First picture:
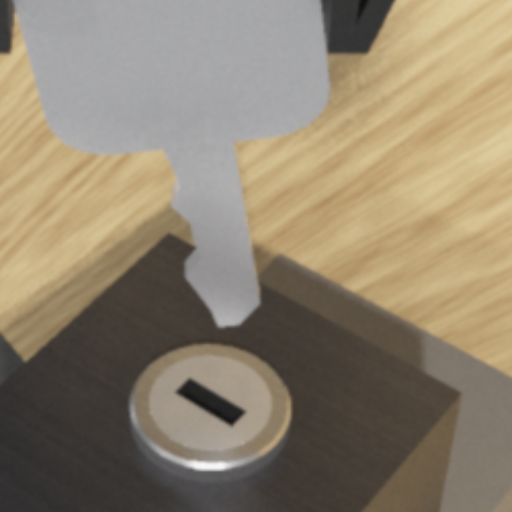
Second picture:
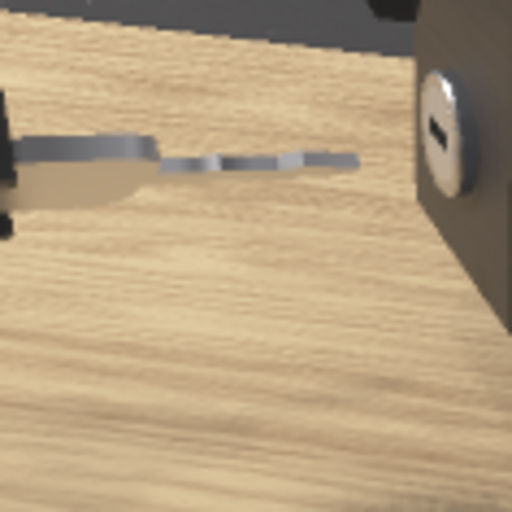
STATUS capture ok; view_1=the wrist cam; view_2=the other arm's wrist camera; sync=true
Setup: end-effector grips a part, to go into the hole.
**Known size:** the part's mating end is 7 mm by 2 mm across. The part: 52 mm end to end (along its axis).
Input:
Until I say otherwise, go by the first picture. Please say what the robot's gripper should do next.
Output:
Swing the part's back end 8.4° right and 4.6° away from the camera, pivoting on its leading end. Roll it 38.2° clockwise, as seen from its back end. Move the part 0.15 cm left and 0.18 cm toward the camera. Then guide it straight in.
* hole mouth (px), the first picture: (210, 402)
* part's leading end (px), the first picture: (228, 317)
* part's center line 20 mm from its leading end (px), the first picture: (203, 186)
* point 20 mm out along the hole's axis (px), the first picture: (215, 270)
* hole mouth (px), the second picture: (439, 134)
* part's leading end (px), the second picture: (356, 162)
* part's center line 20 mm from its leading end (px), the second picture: (202, 168)
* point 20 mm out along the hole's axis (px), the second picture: (288, 155)
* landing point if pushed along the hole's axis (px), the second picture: (438, 150)
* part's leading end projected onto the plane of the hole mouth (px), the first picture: (225, 389)
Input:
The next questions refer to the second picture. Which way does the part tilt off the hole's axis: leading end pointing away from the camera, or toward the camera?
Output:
away
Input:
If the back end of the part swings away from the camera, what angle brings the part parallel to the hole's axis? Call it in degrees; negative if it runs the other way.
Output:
+7.8
